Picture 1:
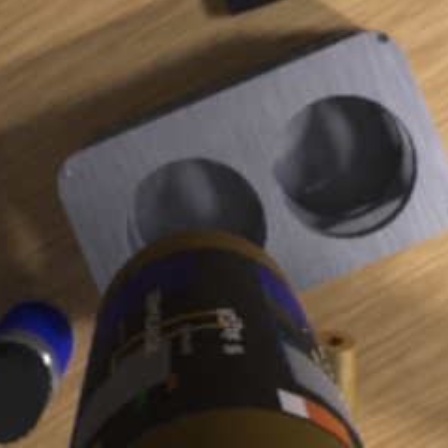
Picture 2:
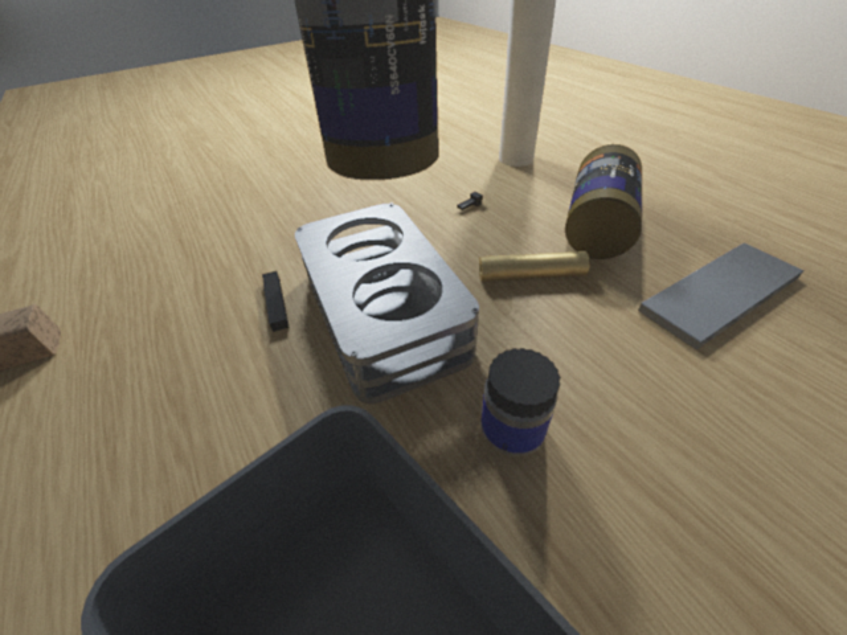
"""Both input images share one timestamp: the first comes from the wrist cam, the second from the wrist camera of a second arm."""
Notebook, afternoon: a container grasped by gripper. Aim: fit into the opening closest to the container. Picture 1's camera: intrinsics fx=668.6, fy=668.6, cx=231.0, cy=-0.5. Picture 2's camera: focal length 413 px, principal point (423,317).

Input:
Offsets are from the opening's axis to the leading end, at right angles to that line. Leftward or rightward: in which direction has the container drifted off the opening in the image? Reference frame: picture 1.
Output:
Rightward

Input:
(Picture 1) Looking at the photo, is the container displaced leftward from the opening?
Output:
No

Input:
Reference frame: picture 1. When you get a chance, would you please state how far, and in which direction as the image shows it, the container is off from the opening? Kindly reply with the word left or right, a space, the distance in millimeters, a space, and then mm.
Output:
right 5.4 mm

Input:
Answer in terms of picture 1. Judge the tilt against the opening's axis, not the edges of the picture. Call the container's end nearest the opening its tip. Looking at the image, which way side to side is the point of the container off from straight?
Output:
Left
